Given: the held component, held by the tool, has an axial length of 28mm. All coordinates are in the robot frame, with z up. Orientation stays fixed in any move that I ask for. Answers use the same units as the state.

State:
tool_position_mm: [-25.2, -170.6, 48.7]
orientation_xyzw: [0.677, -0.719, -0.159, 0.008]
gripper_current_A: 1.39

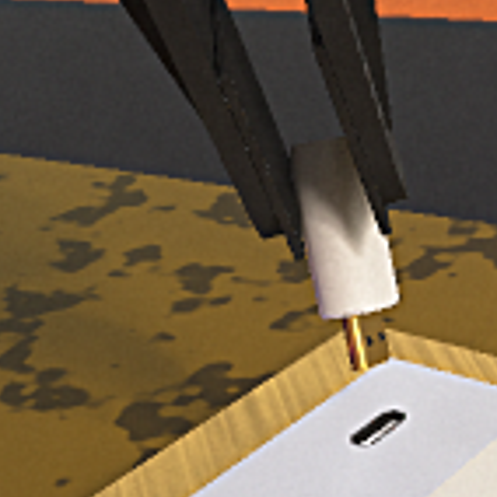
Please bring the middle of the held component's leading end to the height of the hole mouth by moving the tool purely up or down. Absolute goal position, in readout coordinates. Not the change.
[-25.2, -170.6, 40.5]

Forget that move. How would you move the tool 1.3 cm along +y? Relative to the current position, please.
[0.0, 13.0, 0.0]

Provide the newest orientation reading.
[0.677, -0.719, -0.159, 0.008]
